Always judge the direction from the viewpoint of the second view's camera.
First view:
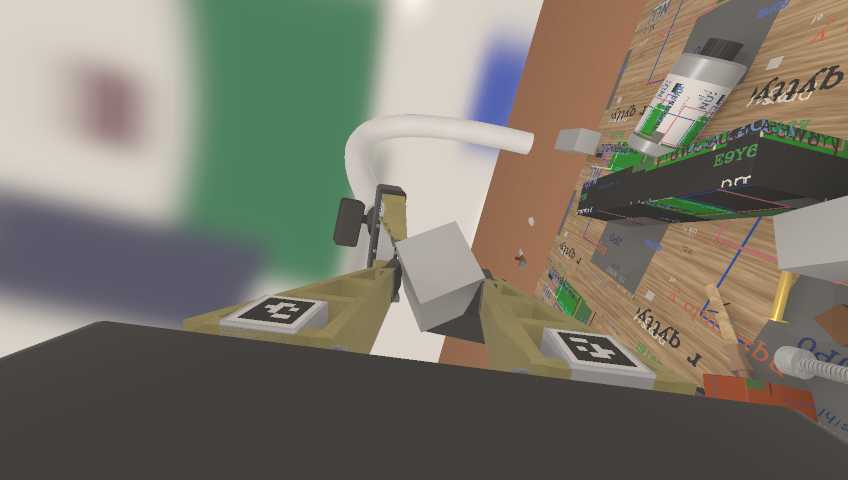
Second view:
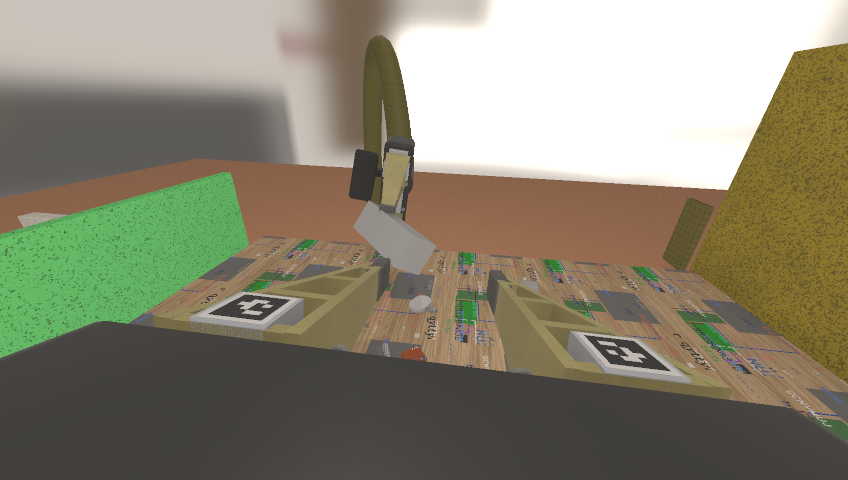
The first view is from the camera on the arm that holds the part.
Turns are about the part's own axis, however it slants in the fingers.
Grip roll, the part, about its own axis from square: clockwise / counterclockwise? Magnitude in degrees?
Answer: 30° clockwise
